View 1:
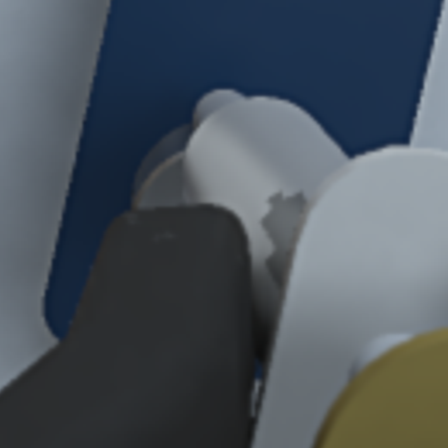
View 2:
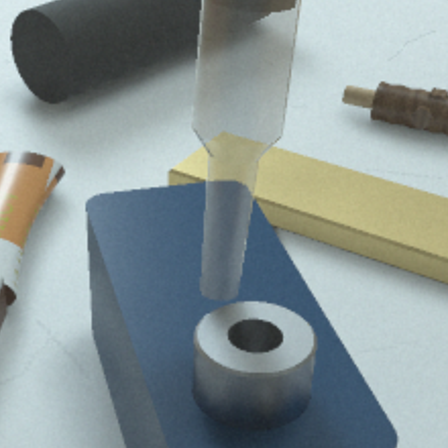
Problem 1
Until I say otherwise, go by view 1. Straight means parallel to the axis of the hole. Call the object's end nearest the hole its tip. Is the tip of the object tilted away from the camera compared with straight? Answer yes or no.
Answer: yes
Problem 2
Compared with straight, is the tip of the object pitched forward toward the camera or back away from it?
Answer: The tip is pitched back away from the camera.
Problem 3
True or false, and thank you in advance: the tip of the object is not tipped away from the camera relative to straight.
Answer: False
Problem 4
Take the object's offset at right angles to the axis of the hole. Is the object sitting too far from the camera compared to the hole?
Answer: No
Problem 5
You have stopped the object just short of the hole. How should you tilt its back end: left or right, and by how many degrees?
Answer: Left, 6°
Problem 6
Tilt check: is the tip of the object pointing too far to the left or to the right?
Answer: left
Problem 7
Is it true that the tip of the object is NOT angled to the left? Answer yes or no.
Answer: no
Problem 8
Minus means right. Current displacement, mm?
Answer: -0.7 mm
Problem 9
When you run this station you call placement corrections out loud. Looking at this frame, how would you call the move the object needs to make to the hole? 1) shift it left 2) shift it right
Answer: 1
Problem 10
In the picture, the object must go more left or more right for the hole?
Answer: More left
